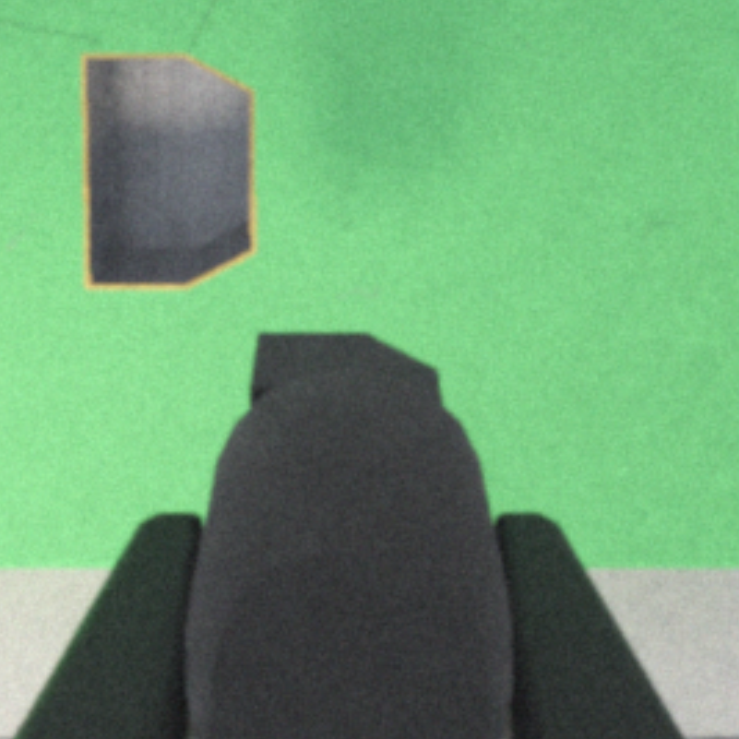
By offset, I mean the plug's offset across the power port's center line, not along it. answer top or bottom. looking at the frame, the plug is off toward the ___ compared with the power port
bottom

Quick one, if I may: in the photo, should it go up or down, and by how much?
Up, 14.0 mm

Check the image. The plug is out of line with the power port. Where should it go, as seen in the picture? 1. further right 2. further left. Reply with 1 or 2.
2
